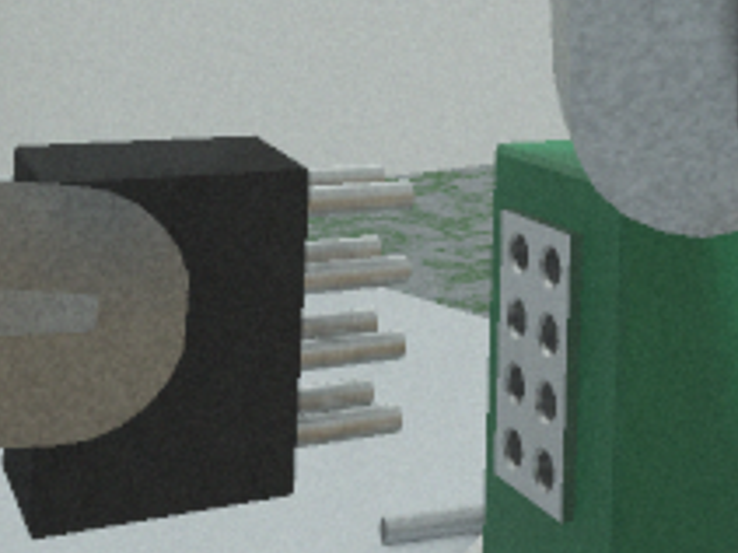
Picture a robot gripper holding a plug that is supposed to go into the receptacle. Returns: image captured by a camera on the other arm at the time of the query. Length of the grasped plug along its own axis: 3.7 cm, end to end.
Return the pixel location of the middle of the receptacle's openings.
(530, 359)

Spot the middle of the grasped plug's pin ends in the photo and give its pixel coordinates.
(388, 296)

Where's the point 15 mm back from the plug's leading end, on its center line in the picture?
(252, 310)

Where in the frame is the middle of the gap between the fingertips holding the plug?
(139, 314)

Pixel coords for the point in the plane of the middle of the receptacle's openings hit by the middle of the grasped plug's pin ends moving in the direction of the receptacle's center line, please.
(560, 278)

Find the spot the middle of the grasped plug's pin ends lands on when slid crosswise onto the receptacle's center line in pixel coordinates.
(362, 382)

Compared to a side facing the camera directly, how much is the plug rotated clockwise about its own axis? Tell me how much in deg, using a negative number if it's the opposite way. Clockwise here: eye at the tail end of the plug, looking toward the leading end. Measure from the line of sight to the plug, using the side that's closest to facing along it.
19

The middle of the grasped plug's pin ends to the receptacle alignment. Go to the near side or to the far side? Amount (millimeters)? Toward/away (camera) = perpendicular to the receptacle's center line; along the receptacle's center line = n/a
9.6 mm to the far side

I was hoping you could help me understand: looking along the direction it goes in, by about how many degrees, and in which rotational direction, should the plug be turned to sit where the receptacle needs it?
3° counterclockwise

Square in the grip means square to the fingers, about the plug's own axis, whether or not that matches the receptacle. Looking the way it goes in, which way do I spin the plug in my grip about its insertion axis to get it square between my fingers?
Counterclockwise

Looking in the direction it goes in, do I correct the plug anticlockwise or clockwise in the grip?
anticlockwise
